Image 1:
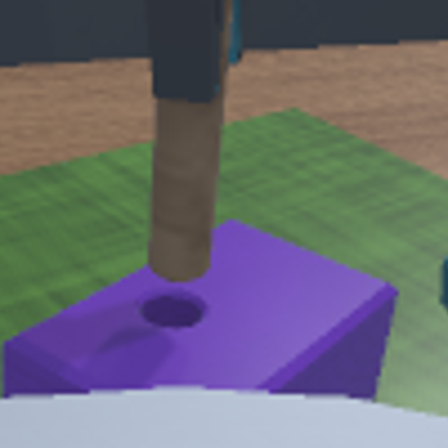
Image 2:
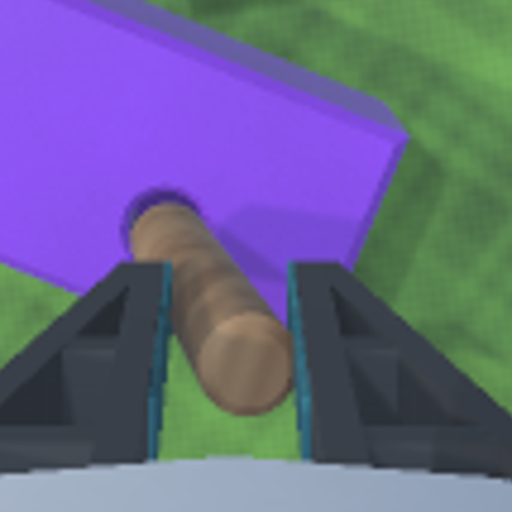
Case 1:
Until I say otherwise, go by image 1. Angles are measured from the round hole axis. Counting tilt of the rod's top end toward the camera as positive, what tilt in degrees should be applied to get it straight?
-10°
